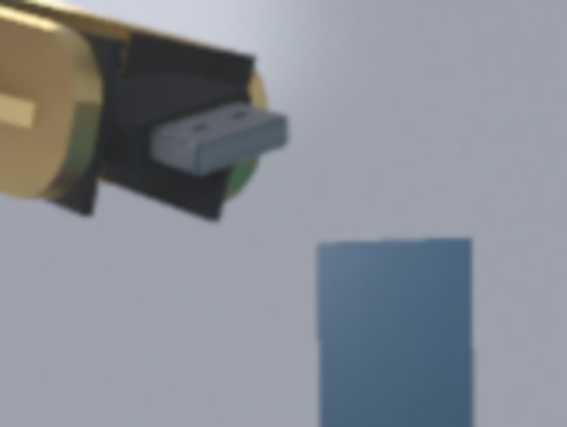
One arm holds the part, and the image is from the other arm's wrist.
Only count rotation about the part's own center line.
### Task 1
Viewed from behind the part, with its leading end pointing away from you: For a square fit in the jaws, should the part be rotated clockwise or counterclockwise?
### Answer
counterclockwise
